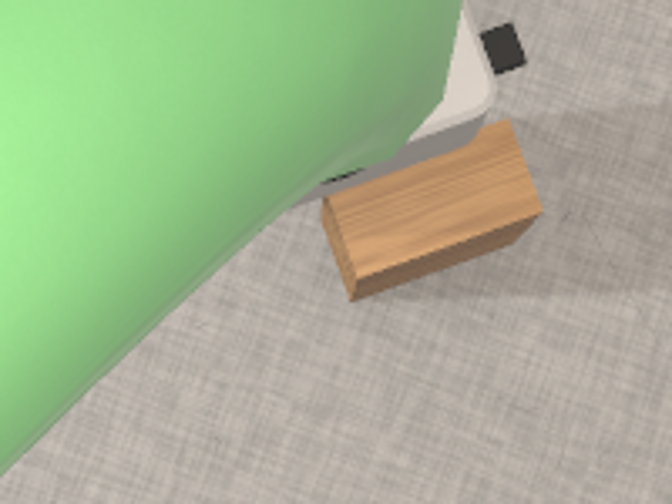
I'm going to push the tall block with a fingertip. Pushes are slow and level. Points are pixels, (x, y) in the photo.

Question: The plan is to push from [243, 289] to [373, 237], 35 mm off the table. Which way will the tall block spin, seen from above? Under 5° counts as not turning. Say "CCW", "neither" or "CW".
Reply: neither
